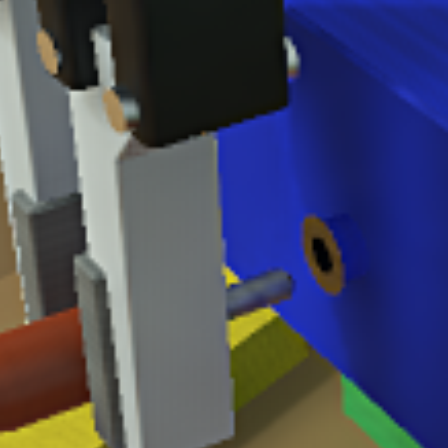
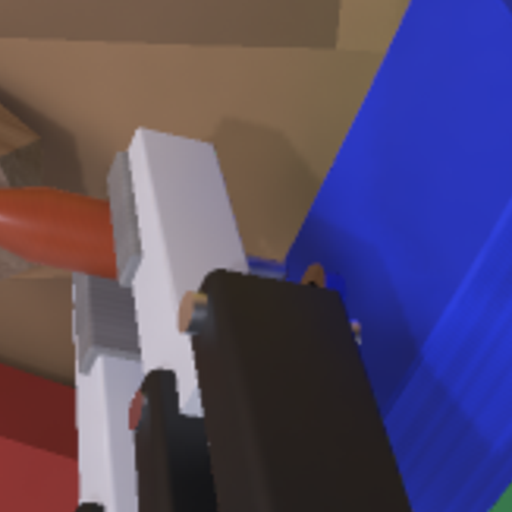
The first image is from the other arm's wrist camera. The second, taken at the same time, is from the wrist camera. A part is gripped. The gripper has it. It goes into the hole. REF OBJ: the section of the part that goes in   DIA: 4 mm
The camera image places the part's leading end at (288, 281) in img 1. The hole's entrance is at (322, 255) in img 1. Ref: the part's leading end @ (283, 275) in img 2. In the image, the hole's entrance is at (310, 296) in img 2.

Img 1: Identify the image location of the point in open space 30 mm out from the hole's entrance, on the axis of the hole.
(93, 335)
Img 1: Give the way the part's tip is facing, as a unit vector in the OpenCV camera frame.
[0.86, -0.32, 0.39]
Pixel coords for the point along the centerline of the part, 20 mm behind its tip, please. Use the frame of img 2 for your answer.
(156, 249)
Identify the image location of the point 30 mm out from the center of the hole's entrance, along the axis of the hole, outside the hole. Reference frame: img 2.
(117, 259)
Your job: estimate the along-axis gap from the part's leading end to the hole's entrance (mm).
4
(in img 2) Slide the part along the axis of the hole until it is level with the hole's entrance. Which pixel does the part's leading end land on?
(309, 279)
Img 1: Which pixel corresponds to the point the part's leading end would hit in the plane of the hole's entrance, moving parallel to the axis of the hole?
(319, 270)
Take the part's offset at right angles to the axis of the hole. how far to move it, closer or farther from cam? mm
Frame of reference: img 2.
closer, 2 mm
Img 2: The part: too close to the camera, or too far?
Too far
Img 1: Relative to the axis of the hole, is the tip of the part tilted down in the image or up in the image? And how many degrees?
0°
